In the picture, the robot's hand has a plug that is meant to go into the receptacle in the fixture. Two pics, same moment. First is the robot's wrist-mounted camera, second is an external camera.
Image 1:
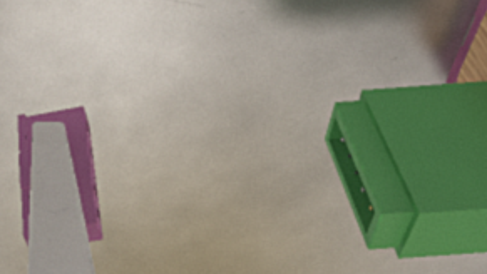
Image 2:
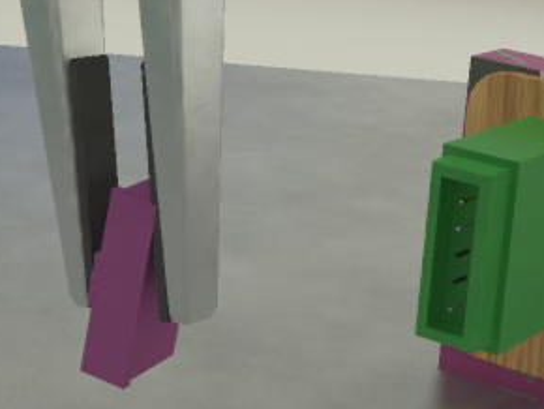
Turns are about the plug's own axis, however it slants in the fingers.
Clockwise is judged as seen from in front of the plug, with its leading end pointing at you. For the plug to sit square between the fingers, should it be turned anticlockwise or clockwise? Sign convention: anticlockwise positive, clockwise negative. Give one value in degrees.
-18.5

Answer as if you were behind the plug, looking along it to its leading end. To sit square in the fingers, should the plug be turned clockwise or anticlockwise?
Anticlockwise

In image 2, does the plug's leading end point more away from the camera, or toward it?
Away

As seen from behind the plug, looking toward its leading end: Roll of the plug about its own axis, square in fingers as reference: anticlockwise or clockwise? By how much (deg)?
Clockwise, 18.5 deg
